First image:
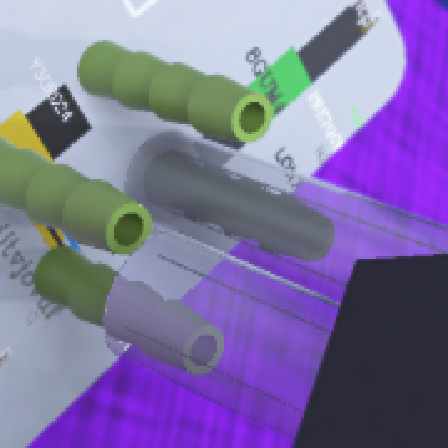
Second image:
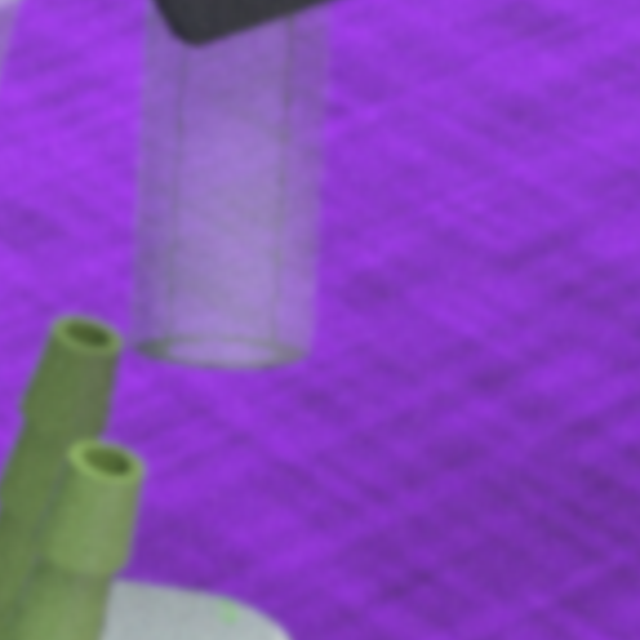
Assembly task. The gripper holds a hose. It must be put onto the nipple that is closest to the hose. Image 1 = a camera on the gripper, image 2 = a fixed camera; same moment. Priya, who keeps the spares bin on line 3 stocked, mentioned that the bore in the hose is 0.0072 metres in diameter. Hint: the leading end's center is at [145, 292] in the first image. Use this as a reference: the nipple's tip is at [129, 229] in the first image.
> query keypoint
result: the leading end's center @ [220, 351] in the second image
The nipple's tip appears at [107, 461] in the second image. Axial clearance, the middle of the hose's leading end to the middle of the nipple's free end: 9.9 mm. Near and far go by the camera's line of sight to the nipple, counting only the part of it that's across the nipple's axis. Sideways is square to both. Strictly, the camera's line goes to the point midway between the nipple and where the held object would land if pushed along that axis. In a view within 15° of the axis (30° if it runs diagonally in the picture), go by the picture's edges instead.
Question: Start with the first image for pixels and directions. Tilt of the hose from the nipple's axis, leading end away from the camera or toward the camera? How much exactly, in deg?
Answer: toward, 20.6 deg
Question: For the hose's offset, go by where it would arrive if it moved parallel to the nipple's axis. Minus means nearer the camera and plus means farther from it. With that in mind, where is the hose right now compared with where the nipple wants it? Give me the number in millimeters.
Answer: -2.4 mm
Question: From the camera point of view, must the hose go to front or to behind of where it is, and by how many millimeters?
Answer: To behind, 2.4 mm
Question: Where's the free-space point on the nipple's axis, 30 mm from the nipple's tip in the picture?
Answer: [324, 319]
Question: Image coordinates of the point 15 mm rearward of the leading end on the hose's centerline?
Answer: [279, 354]
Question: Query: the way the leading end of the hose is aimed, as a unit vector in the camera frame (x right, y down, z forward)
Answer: [-0.86, -0.28, 0.42]
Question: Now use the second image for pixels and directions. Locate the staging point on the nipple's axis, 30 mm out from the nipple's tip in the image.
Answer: [226, 72]
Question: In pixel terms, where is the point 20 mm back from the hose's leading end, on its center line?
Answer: [236, 58]
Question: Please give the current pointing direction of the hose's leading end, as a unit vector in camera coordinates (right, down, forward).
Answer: [-0.06, 0.99, 0.10]
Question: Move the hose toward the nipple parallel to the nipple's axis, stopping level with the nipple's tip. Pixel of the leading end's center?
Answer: [181, 475]
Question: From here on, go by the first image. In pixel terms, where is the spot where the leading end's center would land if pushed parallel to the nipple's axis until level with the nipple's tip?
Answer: [88, 263]
